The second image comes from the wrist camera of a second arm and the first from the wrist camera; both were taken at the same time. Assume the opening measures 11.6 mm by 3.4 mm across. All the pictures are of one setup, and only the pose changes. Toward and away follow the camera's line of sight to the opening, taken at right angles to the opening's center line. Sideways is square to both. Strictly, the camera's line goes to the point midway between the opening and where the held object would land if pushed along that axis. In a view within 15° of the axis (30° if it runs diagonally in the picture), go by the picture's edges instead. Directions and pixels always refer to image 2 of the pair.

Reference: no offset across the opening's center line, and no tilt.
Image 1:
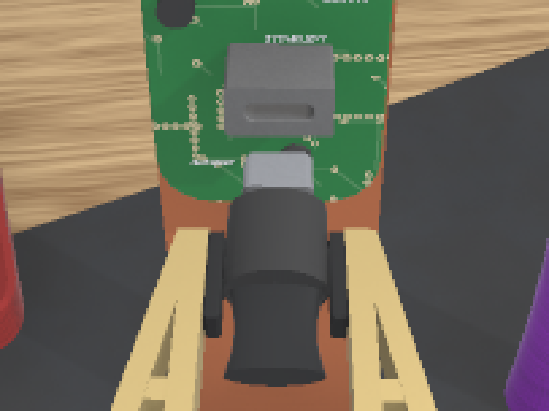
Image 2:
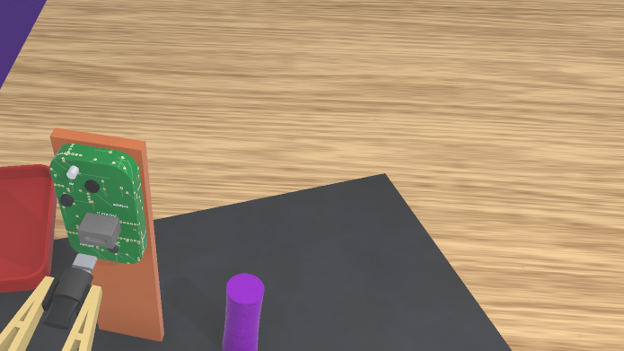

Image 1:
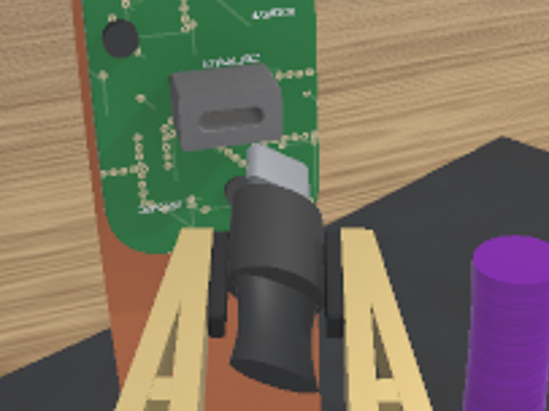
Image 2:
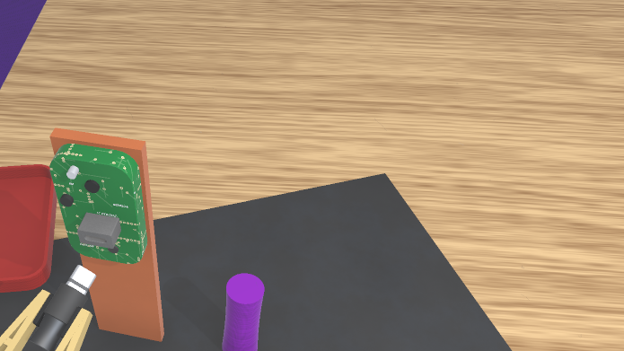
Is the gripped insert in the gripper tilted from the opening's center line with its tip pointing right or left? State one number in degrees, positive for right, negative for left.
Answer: 6
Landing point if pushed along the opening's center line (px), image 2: (101, 238)
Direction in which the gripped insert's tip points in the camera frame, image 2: [0.45, -0.83, 0.34]
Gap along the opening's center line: 21 mm

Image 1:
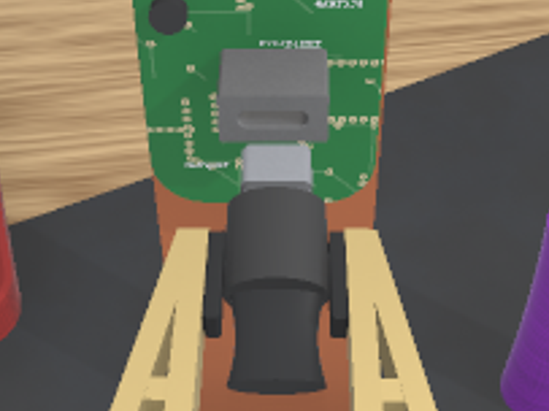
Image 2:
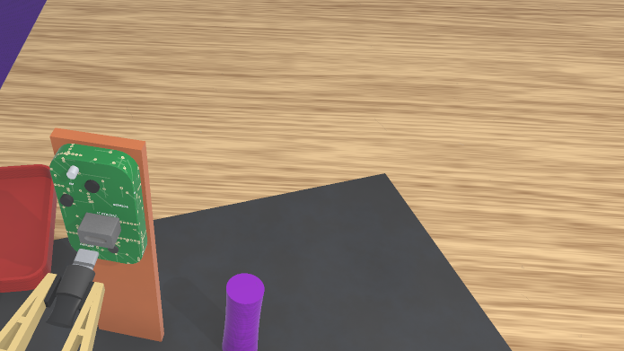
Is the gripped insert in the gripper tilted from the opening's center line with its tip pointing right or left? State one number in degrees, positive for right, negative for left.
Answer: -2
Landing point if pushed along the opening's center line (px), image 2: (96, 236)
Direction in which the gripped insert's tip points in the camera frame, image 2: [0.22, -0.80, 0.56]
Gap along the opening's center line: 10 mm

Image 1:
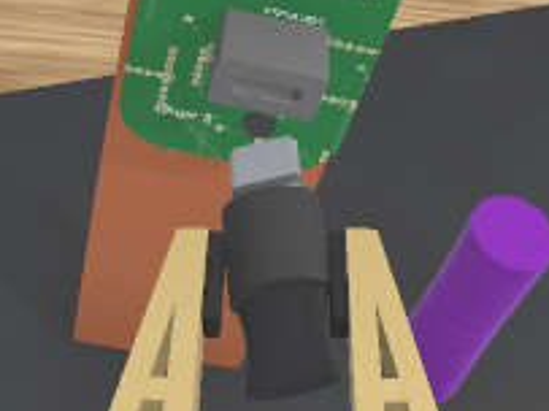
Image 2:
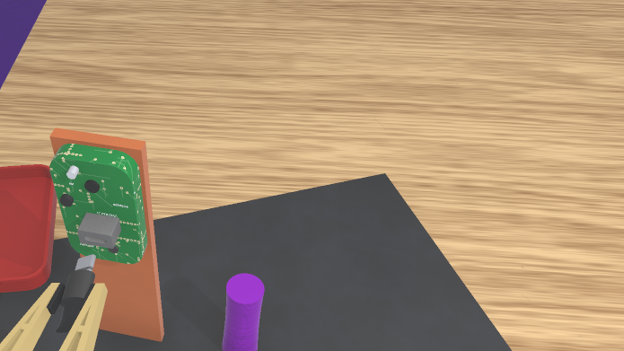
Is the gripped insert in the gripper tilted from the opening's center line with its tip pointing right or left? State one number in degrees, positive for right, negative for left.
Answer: -7
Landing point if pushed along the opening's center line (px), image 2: (95, 239)
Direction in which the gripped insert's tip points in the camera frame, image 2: [0.09, -0.76, 0.64]
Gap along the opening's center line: 12 mm

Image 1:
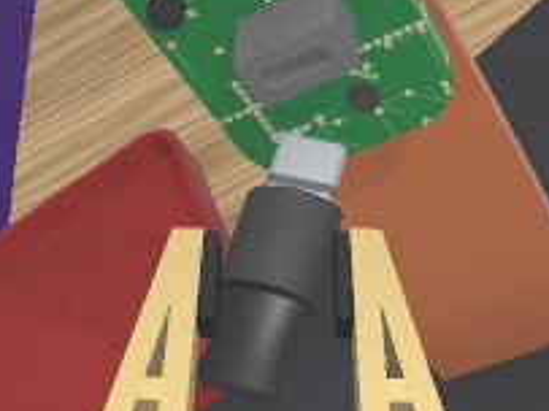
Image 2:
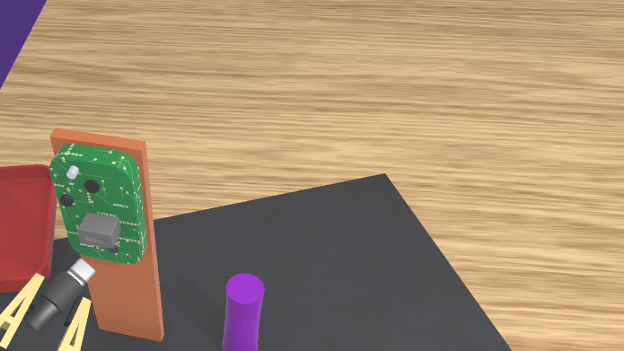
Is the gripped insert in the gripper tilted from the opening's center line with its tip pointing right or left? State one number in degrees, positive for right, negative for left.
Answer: 17
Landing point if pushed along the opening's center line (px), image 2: (96, 246)
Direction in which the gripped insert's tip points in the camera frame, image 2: [0.54, -0.67, 0.51]
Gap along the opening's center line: 13 mm
